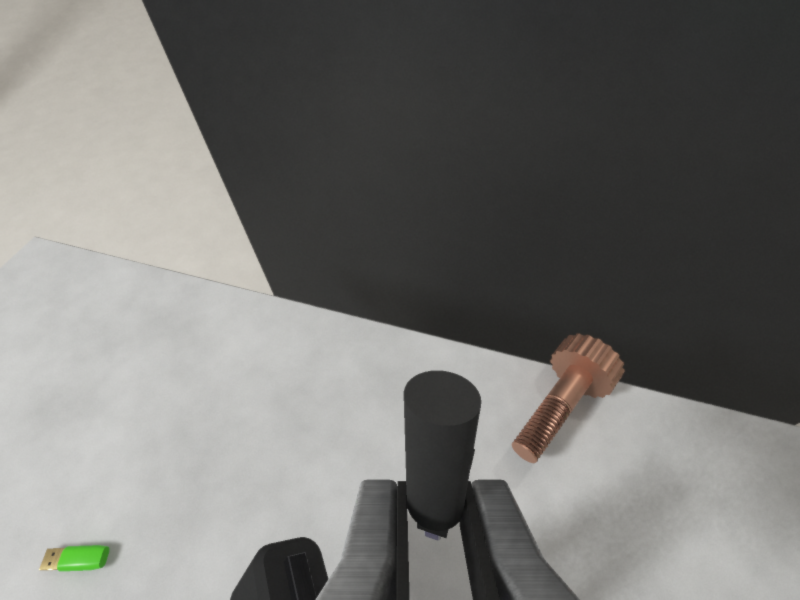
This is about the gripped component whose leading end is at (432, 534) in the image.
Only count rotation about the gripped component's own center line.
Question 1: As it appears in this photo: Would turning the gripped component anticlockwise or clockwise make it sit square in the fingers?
Anticlockwise
